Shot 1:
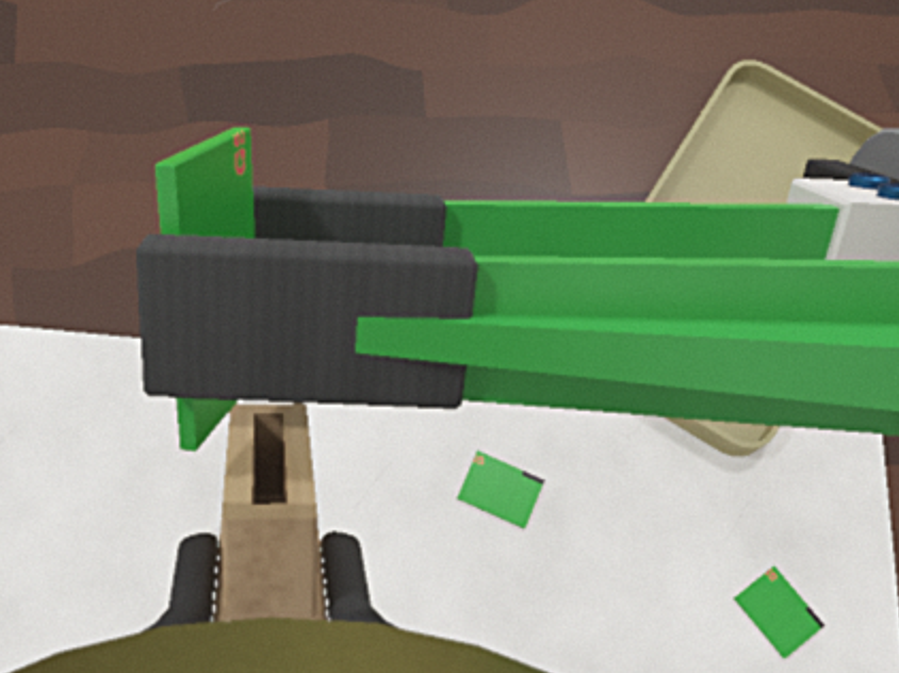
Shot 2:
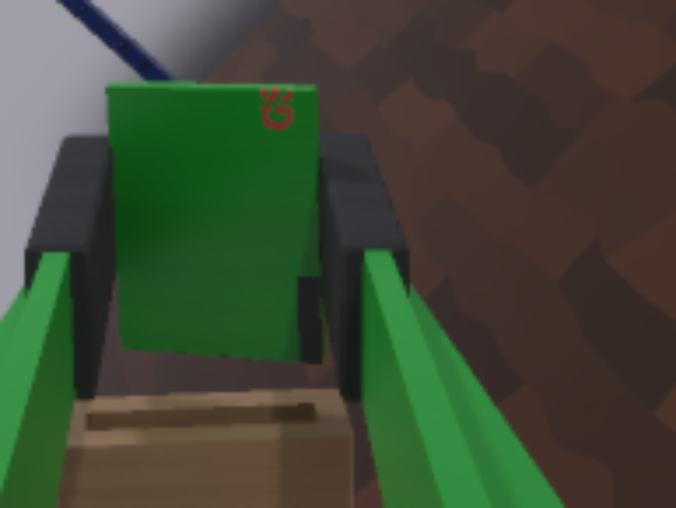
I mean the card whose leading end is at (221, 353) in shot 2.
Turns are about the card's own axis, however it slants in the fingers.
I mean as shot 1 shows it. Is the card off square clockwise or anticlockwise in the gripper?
Clockwise

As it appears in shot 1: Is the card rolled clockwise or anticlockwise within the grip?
Clockwise

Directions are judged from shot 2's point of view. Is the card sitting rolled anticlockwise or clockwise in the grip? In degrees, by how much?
Clockwise, 14 degrees

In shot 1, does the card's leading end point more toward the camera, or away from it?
Away
